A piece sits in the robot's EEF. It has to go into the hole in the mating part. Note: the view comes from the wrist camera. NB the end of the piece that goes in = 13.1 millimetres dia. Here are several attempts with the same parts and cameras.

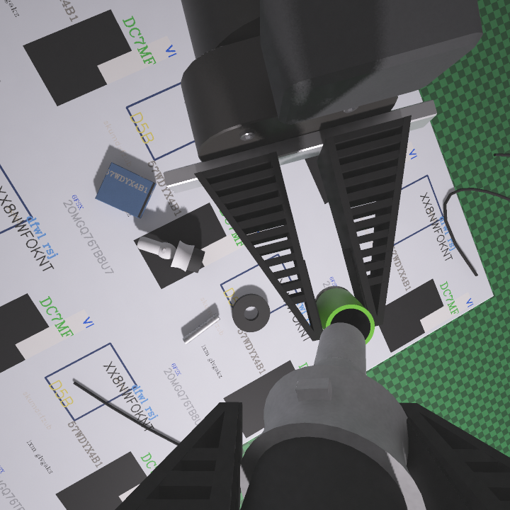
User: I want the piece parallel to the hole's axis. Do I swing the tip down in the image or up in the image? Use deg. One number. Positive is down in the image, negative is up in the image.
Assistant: 5
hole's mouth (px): (350, 327)

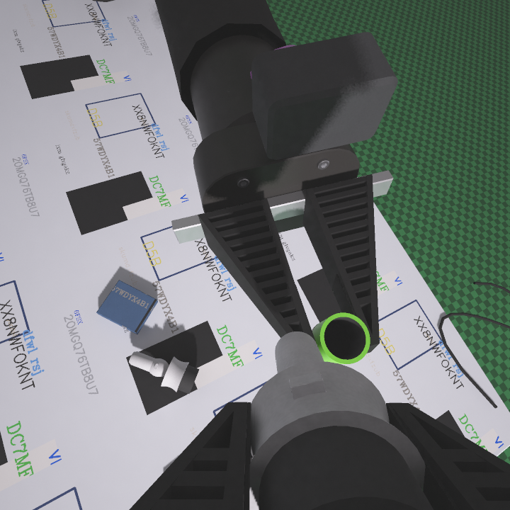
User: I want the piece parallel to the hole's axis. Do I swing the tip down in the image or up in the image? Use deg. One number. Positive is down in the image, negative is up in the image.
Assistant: 27
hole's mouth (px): (345, 337)
